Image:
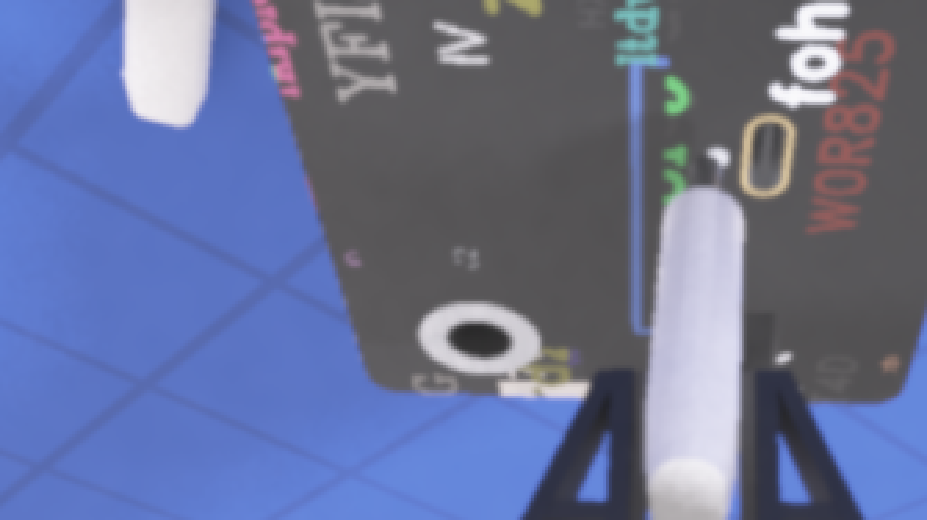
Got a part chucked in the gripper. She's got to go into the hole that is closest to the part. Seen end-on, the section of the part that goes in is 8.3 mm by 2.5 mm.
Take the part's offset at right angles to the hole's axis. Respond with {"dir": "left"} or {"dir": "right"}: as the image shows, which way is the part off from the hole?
{"dir": "left"}

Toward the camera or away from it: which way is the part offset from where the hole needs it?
Toward

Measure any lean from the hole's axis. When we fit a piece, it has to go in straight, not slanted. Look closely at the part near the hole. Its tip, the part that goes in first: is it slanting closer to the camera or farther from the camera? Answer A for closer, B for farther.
B

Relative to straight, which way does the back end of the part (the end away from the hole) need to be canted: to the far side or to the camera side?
Far side
